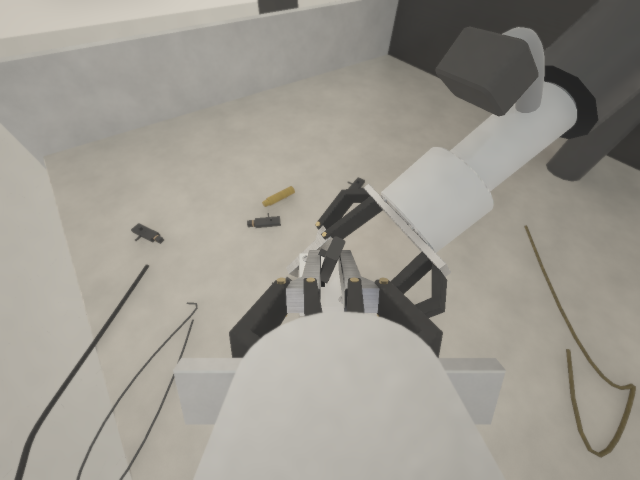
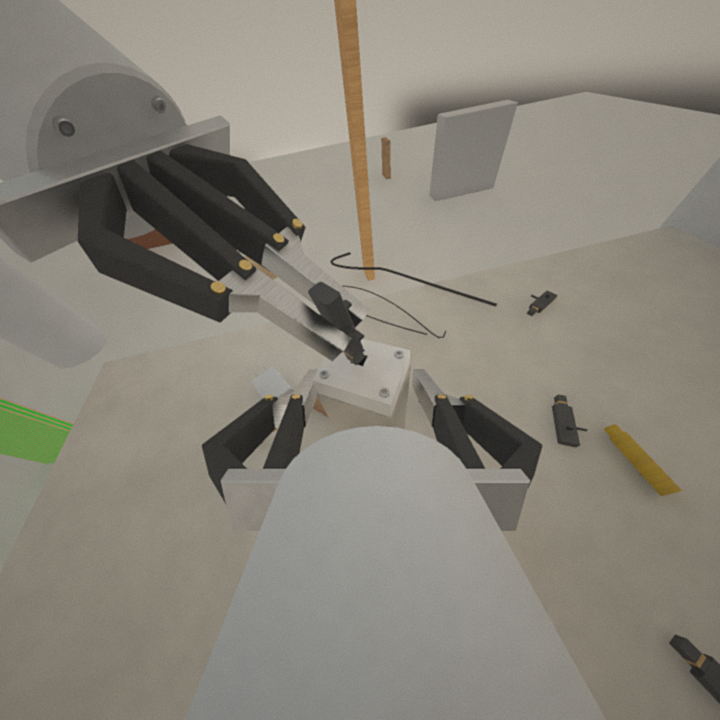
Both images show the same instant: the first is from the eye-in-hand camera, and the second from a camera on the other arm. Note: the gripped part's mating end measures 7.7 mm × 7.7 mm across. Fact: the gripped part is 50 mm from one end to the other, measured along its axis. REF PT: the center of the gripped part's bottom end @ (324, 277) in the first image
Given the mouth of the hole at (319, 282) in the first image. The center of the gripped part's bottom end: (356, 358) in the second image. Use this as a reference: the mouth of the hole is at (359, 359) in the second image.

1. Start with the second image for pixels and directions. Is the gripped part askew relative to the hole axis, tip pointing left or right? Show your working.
Tip at (356, 358)
50 mm back along its center line: (323, 292)
If it were straight, that would be at (341, 287)
The difference has a component of 19.0 px left
At about 2.41 px/mm, that's 19.0 / 2.41 = 7.9 mm
Its top leans asin(7.9 / 50) = 9° that way, so its tip points right
Final answer: Right
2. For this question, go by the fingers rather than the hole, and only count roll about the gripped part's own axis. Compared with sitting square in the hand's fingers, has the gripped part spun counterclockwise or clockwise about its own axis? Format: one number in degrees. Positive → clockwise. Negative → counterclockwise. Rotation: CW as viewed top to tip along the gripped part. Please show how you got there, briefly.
Across its tip, its midline runs from (351, 362) to (360, 353)
Square in the fingers, that would run from (353, 363) to (358, 352)
So it's rolled about 23° clockwise
Final answer: 23
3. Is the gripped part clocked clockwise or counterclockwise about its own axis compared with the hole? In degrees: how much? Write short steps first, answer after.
Across its tip, its midline runs from (351, 362) to (360, 353)
Matched to the hole, that would run from (353, 363) to (358, 352)
So it's rolled about 25° clockwise
Final answer: Clockwise, 25 degrees
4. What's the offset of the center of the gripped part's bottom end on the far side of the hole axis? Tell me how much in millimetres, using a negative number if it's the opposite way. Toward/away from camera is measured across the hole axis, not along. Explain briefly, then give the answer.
The second image: tip at (356, 358), hole at (359, 359)
The first image: tip at (324, 277), hole at (319, 282)
Let g be the gap along the axis, d the offset away from the second image's camera, and s the offset to the right in the second image
s ≈ -1.6 mm
In the second image it looks 1.0 mm out along the axis: 0.59 g + 0.8 d + 0.01 s = 1.0
In the first image it looks 3.7 mm out along the axis: 0.46 g - 0.53 d + 0.71 s = 3.7
Solving: g = 6.5 mm, d = -3.5 mm
Final answer: -3.5
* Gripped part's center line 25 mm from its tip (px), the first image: (329, 264)
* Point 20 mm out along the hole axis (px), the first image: (320, 269)
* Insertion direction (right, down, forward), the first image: [-0.04, 0.59, 0.80]
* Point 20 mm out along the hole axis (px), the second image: (355, 337)
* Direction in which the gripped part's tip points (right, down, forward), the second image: [0.26, 0.54, 0.80]
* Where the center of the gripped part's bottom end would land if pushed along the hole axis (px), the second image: (357, 364)
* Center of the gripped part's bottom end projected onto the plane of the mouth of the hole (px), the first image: (324, 281)
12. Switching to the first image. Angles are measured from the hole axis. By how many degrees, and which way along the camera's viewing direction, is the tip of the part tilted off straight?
7° away from the camera
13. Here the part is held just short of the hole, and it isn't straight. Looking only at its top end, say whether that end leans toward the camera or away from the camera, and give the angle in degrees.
Toward the camera, 7°
